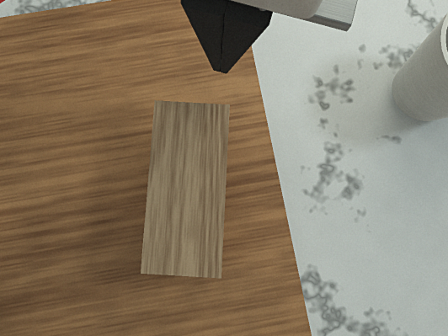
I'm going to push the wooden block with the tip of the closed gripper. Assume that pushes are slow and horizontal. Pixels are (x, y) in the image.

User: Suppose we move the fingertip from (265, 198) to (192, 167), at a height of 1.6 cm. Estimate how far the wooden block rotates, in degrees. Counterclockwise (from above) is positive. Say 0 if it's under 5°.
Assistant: 32

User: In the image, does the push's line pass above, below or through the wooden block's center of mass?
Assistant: Above it

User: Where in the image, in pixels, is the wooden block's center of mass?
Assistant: (188, 191)

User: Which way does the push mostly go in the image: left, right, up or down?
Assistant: left
